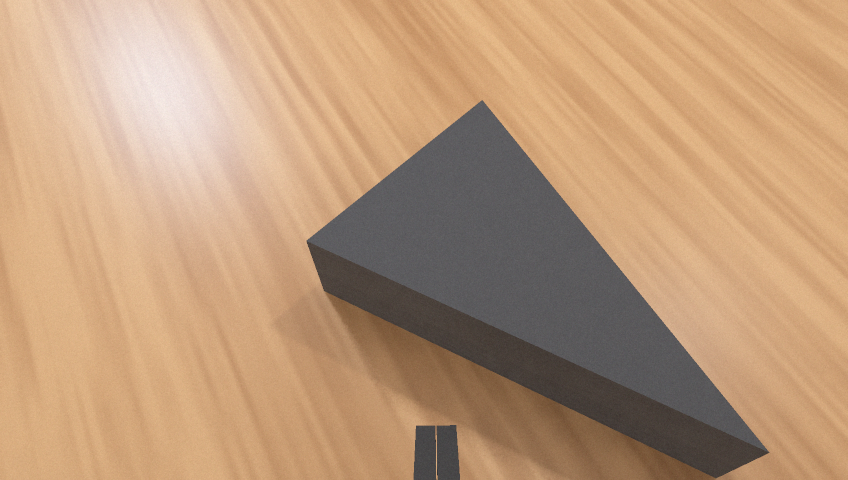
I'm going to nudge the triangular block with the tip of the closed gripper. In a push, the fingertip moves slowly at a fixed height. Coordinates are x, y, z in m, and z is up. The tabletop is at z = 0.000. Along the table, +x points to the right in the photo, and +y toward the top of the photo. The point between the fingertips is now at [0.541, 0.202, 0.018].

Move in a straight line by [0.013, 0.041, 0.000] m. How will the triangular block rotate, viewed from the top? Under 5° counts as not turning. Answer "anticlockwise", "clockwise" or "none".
none
